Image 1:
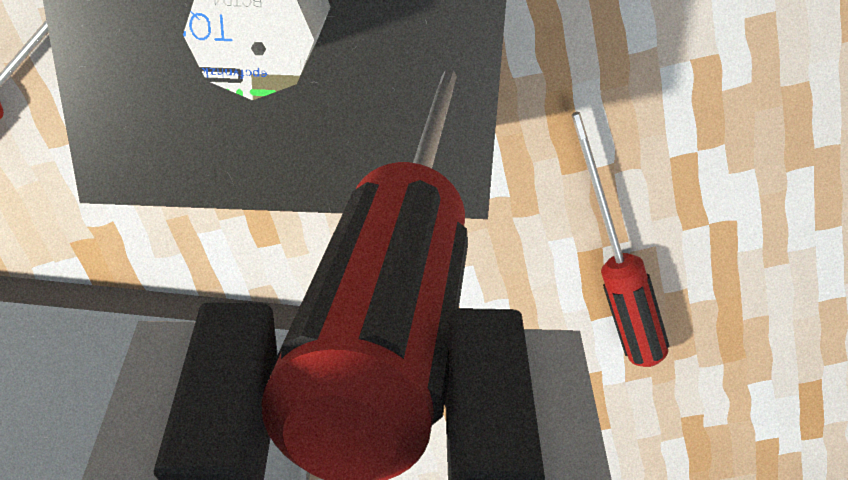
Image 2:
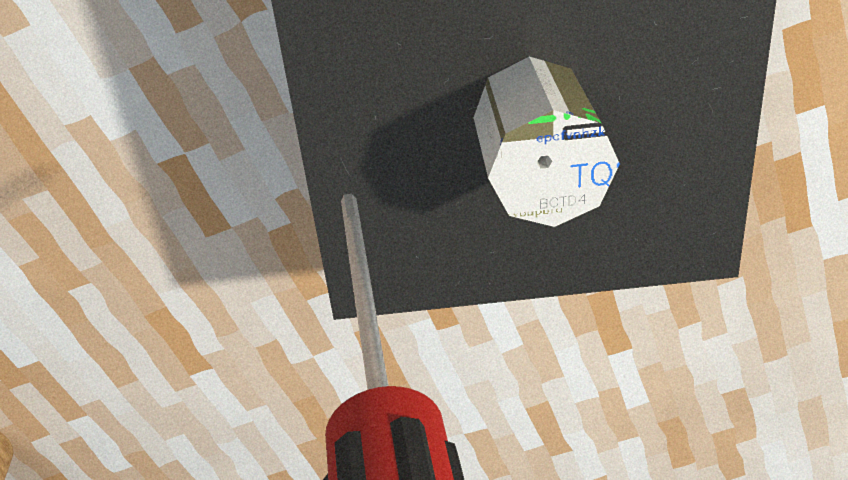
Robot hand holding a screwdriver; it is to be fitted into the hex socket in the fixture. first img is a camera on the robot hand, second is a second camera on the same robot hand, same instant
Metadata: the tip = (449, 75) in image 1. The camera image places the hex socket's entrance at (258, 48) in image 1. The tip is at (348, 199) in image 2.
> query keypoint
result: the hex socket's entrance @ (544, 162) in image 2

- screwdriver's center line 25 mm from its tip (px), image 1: (437, 114)
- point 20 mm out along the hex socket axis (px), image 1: (240, 75)
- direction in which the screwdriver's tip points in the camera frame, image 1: [0.12, -0.47, 0.87]
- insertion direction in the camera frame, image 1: [0.01, -0.48, 0.88]
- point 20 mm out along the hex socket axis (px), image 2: (561, 207)
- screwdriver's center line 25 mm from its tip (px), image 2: (358, 263)
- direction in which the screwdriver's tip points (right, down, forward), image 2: [-0.15, -0.52, 0.84]
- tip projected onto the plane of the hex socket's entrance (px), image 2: (349, 177)
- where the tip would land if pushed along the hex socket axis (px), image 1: (448, 62)
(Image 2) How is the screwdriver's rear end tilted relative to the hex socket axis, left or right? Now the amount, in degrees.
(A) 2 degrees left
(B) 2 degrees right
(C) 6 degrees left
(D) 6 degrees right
D
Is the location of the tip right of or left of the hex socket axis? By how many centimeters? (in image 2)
4.35 cm left
